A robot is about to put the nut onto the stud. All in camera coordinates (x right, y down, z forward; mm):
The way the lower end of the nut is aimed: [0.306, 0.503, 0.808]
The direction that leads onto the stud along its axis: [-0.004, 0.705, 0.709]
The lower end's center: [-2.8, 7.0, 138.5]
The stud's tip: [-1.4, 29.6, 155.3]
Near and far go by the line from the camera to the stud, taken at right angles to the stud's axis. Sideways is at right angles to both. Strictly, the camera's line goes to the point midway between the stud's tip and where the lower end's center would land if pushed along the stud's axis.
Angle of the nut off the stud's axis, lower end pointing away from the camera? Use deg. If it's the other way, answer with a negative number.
12.6
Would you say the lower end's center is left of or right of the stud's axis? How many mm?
1.4 mm left
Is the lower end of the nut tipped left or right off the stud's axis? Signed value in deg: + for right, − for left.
18.3
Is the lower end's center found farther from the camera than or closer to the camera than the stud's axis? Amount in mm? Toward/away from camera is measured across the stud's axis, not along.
4.2 mm farther
